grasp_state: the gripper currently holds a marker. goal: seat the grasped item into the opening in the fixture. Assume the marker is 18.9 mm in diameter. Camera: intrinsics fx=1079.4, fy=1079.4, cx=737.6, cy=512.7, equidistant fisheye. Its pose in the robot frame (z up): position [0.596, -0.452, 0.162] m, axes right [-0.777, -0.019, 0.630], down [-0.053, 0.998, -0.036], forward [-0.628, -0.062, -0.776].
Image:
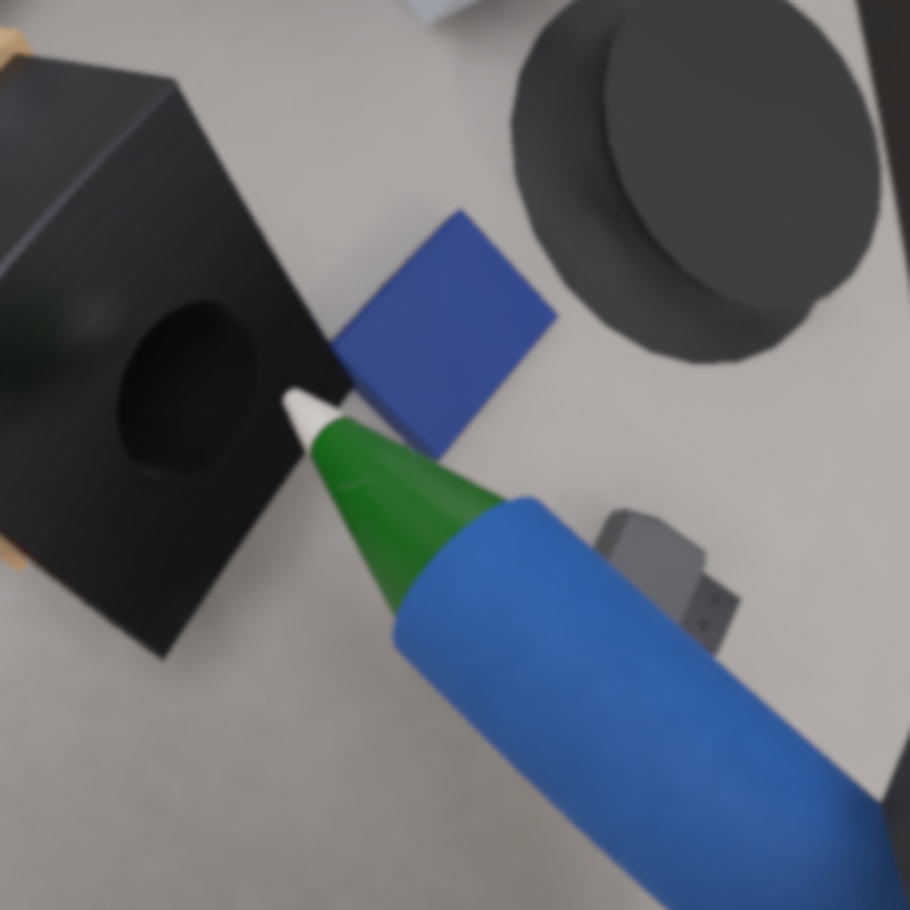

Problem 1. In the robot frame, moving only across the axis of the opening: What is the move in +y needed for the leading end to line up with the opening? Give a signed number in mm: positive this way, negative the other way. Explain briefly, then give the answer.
Move down in the image ≈ 3.8 mm, along [0.31, 0.93, -0.21]
Move away from the camera ≈ 1.0 mm, along [-0.79, 0.13, -0.59]
y: 3.8 × 0.93 + 1.0 × 0.13 = 3.7 mm
So: 3.7
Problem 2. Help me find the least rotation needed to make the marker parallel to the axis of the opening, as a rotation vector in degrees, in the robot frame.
[16, 3, 9]
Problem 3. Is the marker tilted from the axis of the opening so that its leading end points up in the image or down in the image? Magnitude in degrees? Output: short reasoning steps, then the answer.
Leading end at (291, 397)
50 mm back along its center line: (652, 748)
If it were straight, that would be at (736, 587)
The difference has a component of 185.3 px down in the image
At about 12.03 px/mm, that's 185.3 / 12.03 = 15.4 mm
Its tail end leans asin(15.4 / 50) = 18° that way, so its leading end points up in the image
So: 18° up
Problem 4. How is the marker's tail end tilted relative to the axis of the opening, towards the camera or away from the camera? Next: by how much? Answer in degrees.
6° away
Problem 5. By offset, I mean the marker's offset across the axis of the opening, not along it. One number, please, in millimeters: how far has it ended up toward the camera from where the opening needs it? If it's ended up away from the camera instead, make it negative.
+1.0 mm
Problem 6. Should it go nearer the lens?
No
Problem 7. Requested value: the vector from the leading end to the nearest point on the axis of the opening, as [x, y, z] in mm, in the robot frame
[0.4, 3.7, -1.4]
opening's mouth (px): (190, 391)
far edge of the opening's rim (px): (246, 415)
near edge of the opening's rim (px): (127, 363)
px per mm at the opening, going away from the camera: 6.4
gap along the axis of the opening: 15.2 mm
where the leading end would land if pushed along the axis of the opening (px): (198, 356)
